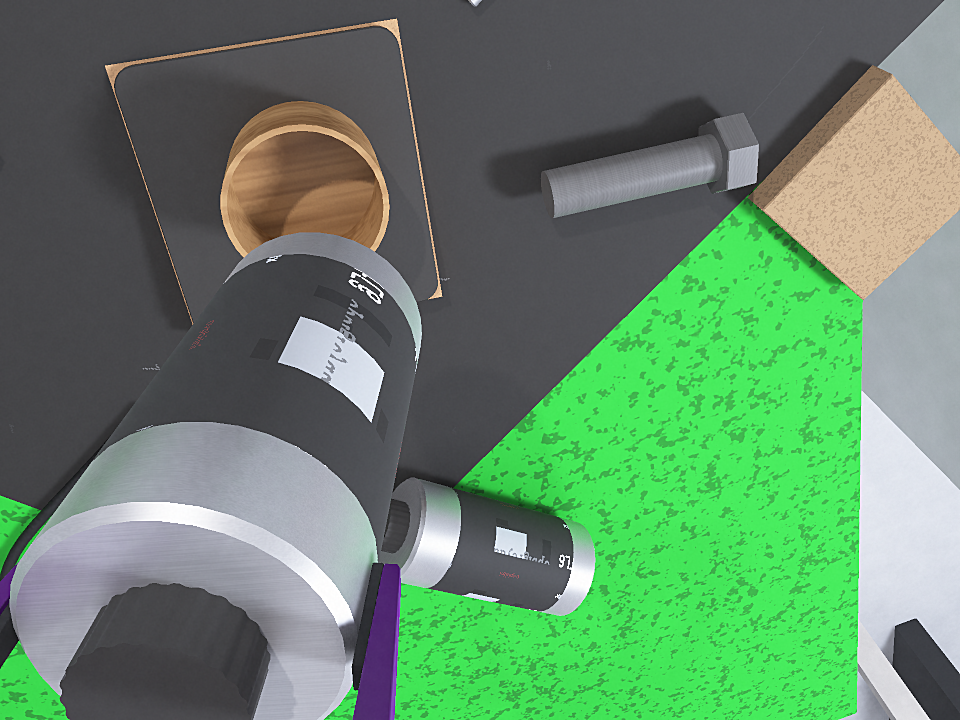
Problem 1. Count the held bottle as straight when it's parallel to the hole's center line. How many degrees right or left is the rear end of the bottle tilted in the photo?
13° left.
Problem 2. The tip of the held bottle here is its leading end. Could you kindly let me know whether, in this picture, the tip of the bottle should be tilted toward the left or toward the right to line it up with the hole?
The tip should be tilted toward the left.
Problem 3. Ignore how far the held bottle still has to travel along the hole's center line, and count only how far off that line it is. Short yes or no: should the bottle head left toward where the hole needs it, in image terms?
Yes
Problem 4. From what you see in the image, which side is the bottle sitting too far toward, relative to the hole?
The right
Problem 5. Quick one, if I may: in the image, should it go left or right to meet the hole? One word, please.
left
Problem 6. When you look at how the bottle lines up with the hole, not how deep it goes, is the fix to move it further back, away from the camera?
No
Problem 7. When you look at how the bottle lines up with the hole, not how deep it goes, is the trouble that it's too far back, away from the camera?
Yes
